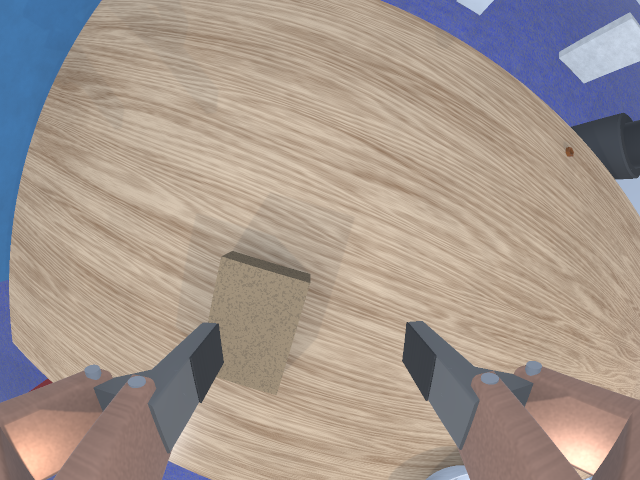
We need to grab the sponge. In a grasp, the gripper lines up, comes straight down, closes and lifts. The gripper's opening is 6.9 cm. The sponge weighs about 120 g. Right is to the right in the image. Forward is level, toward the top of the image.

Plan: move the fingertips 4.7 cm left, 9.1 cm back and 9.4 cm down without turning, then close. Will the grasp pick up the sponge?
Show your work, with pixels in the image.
Open fingertips: (215, 386) and (298, 391)
Their height above the table: 1.5 cm
Way in: clear.
The fingers overlap it by 1.1 cm from their tips.
They only catch its edge, so the first finger pushes it aside.
Answer: No
